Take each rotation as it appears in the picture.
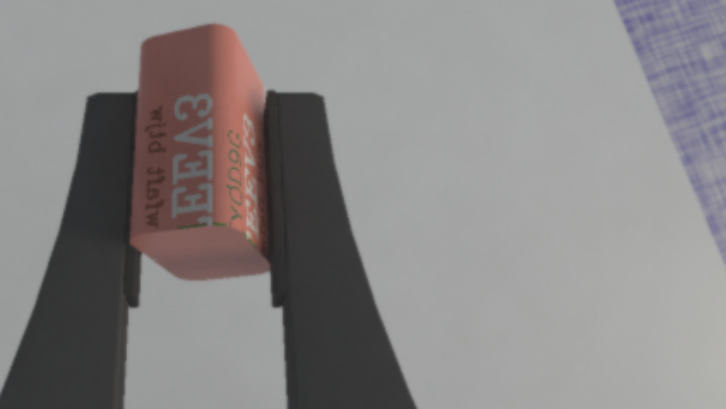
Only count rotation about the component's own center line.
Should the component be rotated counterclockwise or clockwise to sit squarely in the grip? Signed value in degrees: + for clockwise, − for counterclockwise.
+19.8

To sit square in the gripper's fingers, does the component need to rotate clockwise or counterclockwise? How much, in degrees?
clockwise, 19.8°
